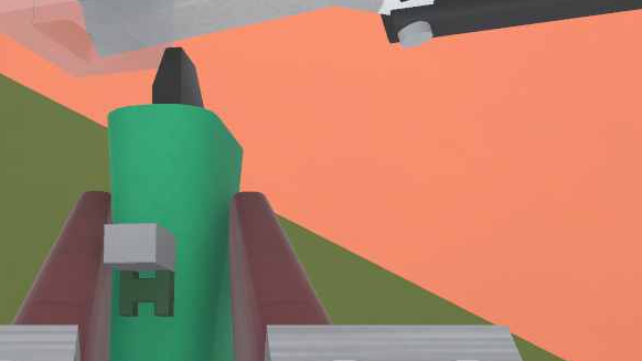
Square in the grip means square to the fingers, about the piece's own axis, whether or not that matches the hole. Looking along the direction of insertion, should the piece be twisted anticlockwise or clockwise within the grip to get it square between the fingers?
clockwise

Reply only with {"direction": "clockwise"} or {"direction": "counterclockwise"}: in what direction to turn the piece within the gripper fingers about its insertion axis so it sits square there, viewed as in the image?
{"direction": "clockwise"}

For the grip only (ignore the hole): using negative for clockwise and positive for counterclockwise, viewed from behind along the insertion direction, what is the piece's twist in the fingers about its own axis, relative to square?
15°

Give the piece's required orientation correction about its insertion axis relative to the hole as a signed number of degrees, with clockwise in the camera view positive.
-9°

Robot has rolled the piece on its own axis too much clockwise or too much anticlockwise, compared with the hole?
clockwise

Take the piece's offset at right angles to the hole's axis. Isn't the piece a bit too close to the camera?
No

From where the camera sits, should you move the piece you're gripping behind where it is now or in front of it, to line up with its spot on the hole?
In front

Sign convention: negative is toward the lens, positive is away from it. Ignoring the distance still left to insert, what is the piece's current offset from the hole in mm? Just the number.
3

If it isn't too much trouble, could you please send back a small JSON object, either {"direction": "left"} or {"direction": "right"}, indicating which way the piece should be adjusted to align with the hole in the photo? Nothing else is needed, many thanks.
{"direction": "left"}

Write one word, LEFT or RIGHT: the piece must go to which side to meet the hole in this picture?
LEFT

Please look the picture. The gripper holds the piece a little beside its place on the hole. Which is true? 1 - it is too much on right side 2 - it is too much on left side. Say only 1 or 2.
1
